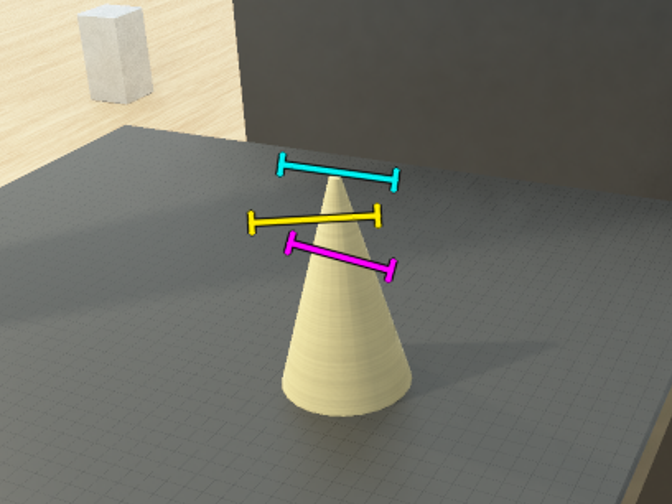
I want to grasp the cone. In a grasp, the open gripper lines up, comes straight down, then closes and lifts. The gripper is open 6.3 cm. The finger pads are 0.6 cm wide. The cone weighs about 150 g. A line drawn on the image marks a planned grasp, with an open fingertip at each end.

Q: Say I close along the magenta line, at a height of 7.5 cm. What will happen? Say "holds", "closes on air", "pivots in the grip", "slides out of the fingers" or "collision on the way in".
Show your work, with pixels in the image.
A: Open fingertips: (290, 242) and (390, 270)
Way in: clear.
The fingers overlap it by 4.2 cm from their tips.
Width at the pads: 2.8 cm
Once gripped, the pads press on it about 15° from head-on.
Weight: about 150 g
Center of mass: (343, 327), 0.3 cm horizontally from the middle of where it's gripped
The pads can hold that.
Answer: holds
